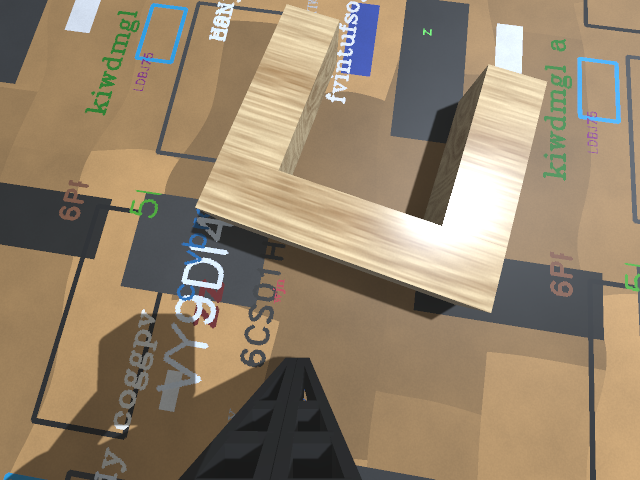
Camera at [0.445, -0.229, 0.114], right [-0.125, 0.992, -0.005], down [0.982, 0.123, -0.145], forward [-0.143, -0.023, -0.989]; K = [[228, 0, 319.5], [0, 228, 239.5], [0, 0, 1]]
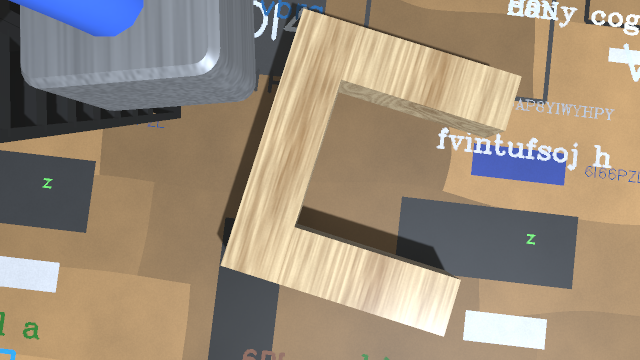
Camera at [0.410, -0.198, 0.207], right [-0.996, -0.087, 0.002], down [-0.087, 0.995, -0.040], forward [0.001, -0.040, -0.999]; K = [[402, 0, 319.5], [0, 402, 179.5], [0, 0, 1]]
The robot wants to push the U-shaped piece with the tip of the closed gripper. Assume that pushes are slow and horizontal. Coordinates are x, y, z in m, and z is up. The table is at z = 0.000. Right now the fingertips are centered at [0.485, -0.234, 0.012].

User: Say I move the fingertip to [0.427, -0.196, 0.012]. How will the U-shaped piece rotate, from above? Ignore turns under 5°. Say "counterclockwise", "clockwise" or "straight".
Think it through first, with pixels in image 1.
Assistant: The push goes from [297, 367] to [400, 241].
In image 1, it goes mostly up.
The center of mass is at [365, 174].
The push's line passes right of the center of mass.
Pushing up, right of the center of mass, turns it counterclockwise.
Answer: counterclockwise

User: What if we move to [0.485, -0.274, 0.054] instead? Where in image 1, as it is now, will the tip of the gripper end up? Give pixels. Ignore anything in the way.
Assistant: [115, 418]

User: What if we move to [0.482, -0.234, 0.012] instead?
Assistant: [298, 359]

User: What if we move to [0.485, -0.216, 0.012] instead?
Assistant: [340, 373]
